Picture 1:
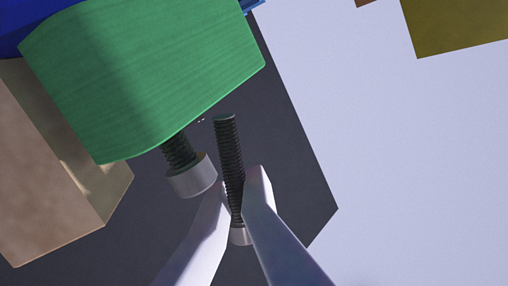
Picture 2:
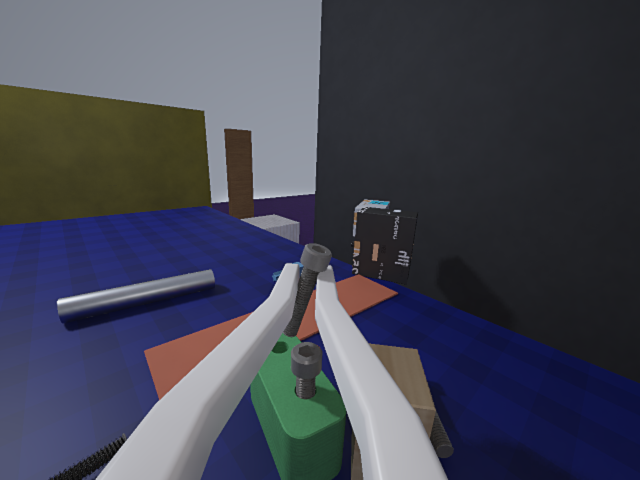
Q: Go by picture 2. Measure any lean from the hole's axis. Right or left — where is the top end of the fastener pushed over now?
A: It is pushed over to the right.
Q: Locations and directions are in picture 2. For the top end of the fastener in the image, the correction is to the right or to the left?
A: left
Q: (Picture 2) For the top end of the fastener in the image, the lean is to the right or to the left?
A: right
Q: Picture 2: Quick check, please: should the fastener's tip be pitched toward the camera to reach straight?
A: Yes
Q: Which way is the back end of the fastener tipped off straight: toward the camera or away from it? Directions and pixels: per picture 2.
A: The back end is tipped toward the camera.
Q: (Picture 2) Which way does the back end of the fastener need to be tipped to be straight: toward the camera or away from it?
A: The back end needs to be tipped away from the camera.
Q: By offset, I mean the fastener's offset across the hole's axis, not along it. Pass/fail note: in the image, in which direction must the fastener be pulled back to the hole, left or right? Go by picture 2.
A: Left
